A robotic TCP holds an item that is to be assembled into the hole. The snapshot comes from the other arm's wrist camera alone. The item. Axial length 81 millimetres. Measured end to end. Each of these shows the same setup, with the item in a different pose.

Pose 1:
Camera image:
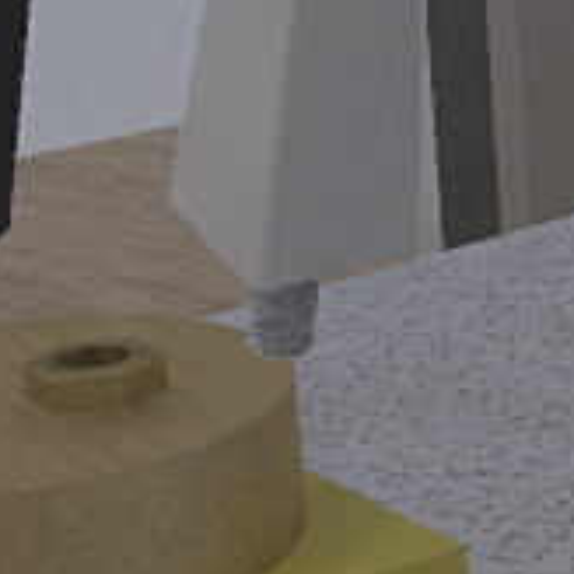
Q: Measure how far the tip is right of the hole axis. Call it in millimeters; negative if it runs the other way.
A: 27
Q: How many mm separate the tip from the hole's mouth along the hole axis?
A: 3 mm

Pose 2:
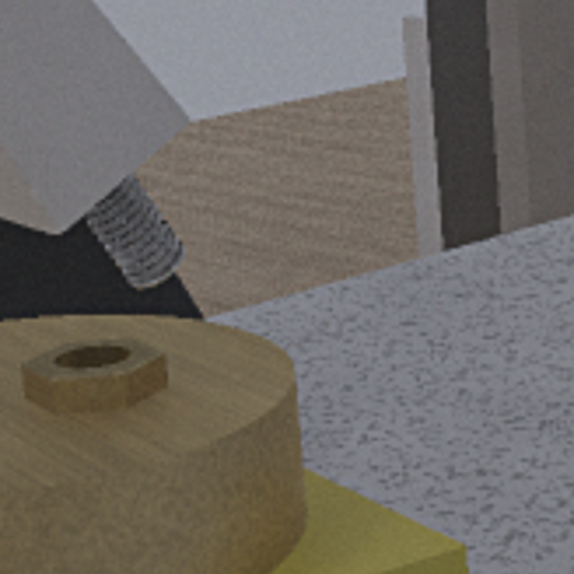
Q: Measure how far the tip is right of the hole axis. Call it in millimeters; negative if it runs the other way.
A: 11
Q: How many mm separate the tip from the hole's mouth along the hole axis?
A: 11 mm

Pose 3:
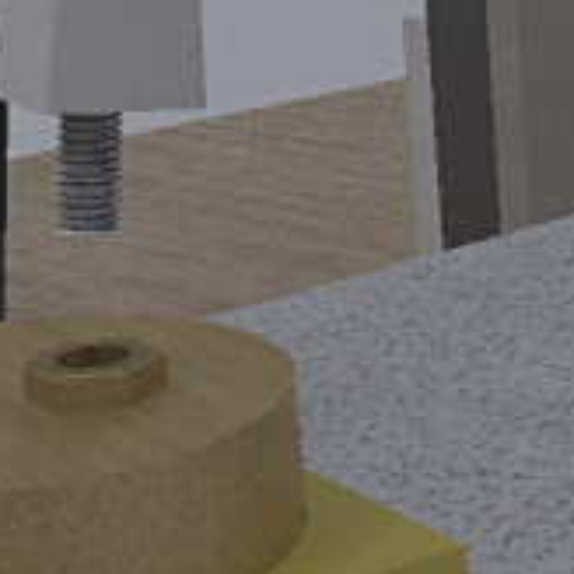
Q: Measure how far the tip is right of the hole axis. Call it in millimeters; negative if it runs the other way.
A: 1
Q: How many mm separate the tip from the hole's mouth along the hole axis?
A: 18 mm

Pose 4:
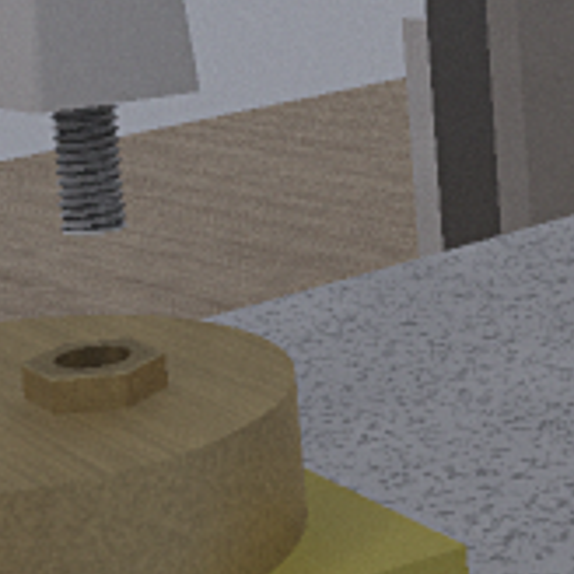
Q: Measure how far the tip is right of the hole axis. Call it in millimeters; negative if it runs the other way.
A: 2
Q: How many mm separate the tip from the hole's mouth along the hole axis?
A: 19 mm

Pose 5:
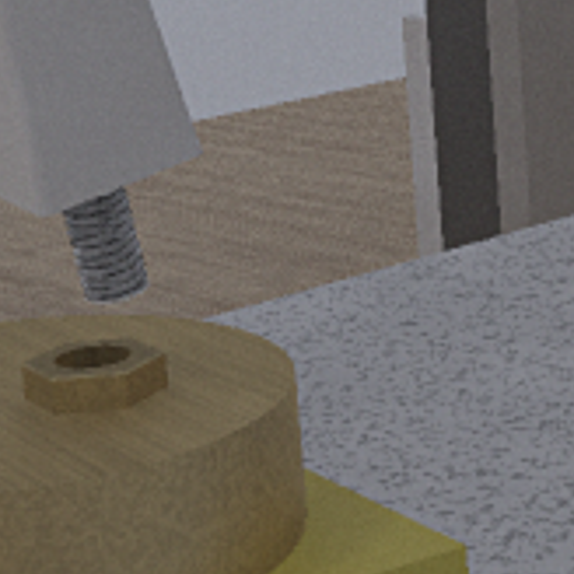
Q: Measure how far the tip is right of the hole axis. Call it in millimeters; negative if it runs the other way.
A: 5
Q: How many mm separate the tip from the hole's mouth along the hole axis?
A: 9 mm

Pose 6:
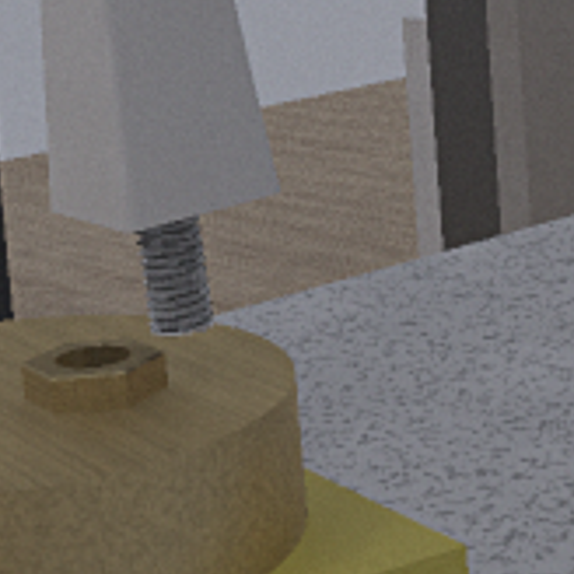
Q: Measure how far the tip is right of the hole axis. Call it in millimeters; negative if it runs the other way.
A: 14
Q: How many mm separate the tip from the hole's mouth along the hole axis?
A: 2 mm
